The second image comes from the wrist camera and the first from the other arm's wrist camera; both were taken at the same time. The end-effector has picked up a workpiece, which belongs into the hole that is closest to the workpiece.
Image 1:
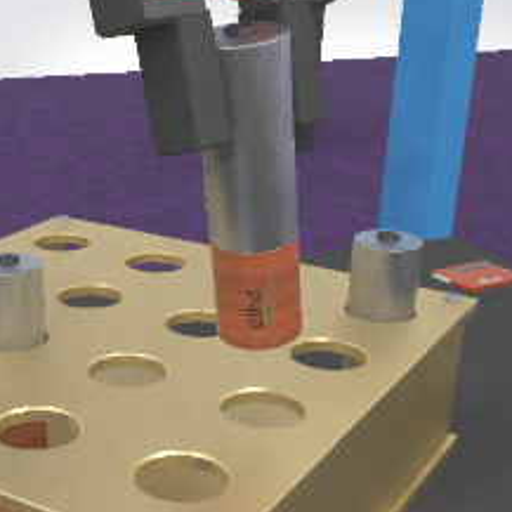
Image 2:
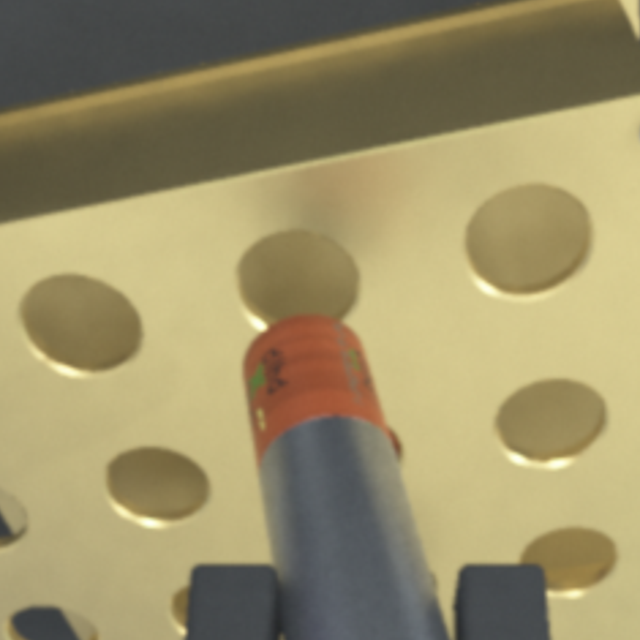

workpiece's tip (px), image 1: (259, 330)
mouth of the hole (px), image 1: (263, 407)
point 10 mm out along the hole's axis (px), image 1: (265, 367)
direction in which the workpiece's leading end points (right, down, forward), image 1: [0.14, 0.86, 0.49]
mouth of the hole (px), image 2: (297, 287)
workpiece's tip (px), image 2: (304, 365)
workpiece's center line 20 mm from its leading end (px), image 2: (324, 454)
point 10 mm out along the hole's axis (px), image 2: (294, 323)
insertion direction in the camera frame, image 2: [0.00, -0.69, 0.73]
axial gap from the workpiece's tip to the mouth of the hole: 19.2 mm
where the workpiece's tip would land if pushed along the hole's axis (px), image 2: (309, 292)
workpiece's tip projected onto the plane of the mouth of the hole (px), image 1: (254, 408)
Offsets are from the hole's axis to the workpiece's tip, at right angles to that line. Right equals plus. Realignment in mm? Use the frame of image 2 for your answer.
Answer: -1.9 mm
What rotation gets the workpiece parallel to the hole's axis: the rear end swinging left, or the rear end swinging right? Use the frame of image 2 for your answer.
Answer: left
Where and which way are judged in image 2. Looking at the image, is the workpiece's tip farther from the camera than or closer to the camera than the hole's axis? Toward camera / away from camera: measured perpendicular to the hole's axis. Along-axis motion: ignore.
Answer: farther
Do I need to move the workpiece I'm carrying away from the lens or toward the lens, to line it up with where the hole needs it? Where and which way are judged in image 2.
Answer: I need to move it toward the lens.
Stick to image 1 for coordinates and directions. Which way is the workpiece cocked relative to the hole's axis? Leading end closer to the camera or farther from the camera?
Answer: farther
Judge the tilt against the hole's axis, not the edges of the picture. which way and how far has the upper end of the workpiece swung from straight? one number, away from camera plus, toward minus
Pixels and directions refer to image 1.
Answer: -8°
